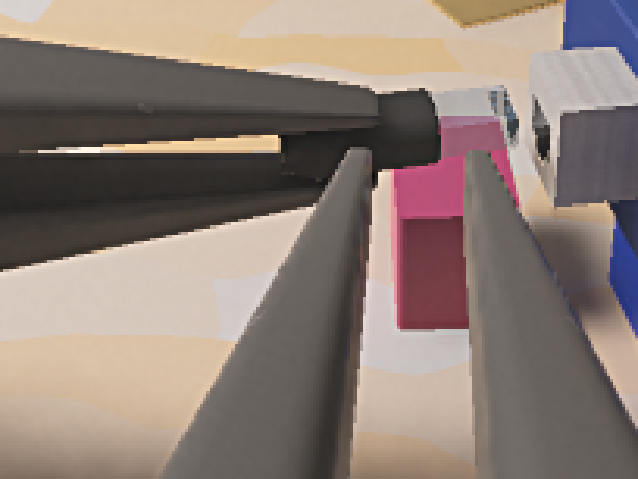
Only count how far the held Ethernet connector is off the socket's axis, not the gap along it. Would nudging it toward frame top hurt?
Yes

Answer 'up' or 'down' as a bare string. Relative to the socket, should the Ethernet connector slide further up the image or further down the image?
down

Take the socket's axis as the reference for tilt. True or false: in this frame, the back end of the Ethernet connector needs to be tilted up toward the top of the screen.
True

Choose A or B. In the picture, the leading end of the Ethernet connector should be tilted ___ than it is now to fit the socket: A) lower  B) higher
A

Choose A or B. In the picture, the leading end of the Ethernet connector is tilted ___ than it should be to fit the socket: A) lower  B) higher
B
